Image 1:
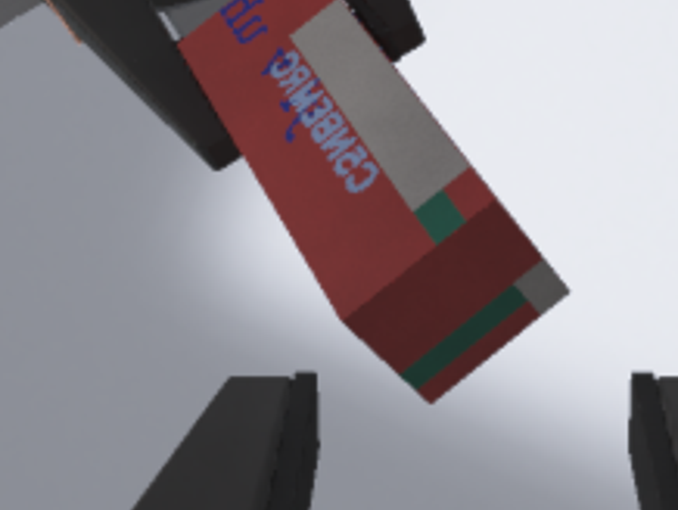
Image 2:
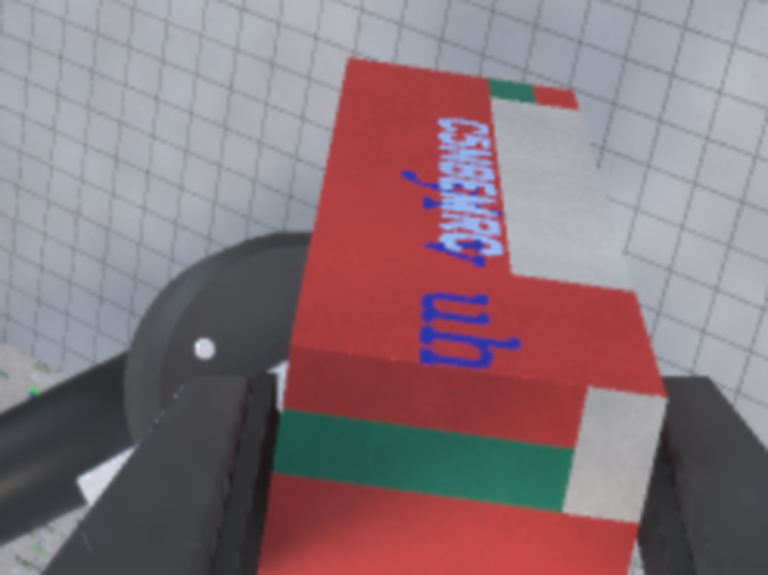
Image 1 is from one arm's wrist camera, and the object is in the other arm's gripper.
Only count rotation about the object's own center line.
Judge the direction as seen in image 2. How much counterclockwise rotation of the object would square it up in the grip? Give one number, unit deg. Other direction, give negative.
9
